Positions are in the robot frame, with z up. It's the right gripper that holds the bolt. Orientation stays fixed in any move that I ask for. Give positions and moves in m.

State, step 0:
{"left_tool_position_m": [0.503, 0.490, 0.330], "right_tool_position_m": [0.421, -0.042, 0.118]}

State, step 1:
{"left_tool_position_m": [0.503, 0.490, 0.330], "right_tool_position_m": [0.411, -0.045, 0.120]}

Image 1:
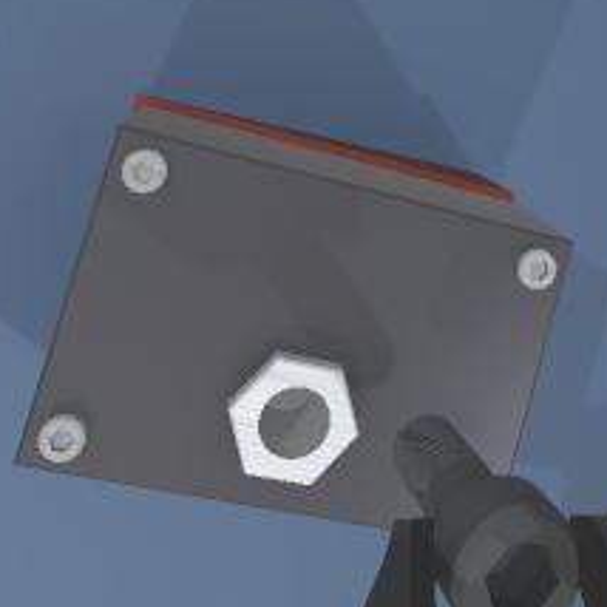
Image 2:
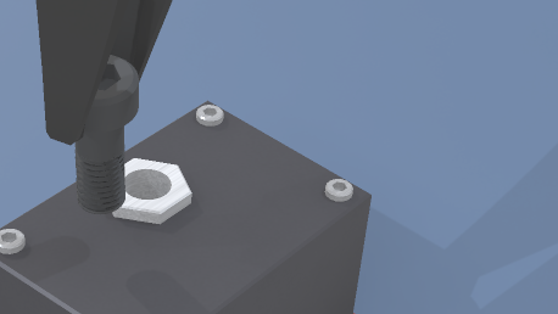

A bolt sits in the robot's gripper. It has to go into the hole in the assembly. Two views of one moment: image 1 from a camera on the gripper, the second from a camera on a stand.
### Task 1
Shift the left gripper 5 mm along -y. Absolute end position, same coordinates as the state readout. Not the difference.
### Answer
[0.503, 0.485, 0.330]
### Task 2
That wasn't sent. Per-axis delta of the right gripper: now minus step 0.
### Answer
[-0.010, -0.003, 0.002]
